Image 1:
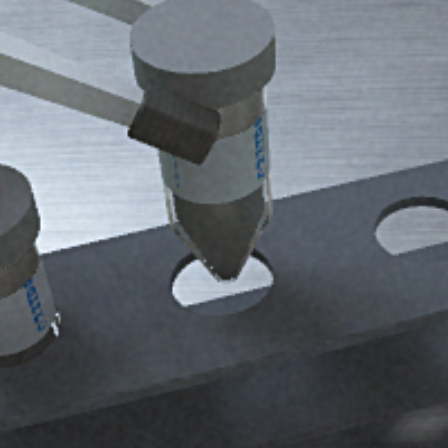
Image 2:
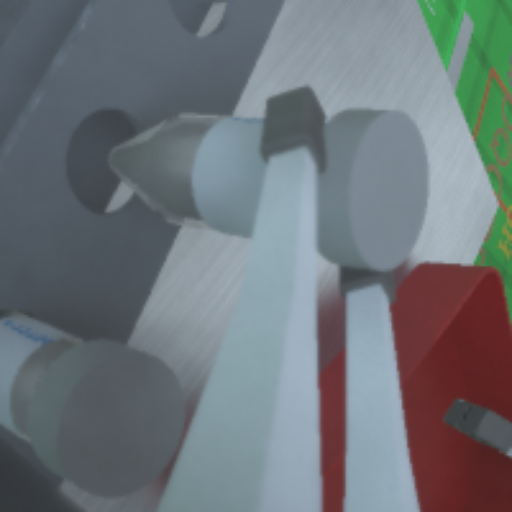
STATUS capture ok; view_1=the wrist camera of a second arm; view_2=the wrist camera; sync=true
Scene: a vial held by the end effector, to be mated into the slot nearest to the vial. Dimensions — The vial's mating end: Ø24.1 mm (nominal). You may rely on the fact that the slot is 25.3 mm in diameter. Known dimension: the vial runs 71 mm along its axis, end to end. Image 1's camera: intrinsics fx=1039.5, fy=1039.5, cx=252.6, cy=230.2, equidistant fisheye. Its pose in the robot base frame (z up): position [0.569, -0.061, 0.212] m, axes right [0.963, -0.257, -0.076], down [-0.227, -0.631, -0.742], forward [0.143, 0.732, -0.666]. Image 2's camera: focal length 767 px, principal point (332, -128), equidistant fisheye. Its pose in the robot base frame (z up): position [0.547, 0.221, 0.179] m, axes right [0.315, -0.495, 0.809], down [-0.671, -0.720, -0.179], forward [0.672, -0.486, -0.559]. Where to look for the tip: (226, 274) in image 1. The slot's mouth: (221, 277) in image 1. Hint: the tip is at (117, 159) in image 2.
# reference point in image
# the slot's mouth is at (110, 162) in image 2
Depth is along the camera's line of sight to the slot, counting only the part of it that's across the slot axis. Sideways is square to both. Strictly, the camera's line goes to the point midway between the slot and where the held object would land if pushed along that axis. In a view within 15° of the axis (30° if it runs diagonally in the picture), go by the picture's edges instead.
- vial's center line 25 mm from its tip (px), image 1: (218, 199)
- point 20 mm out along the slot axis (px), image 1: (213, 216)
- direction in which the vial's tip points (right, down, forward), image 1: [0.05, 0.71, 0.70]
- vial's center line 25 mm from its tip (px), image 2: (197, 171)
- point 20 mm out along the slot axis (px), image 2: (168, 170)
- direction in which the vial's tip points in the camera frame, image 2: [-0.84, 0.15, 0.52]
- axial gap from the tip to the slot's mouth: 1 mm
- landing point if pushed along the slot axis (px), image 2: (114, 158)
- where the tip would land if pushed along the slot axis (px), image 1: (227, 278)
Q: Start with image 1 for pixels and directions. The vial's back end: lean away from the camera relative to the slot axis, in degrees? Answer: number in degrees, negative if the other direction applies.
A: -3
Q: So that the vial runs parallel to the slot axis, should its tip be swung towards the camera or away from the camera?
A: towards
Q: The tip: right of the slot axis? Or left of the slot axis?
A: right
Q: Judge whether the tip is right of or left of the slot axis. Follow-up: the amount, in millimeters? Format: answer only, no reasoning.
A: 1 mm right
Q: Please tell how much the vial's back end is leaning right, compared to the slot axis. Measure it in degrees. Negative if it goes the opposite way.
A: 1
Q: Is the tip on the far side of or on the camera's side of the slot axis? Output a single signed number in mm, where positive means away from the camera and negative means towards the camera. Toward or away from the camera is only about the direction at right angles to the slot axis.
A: 0
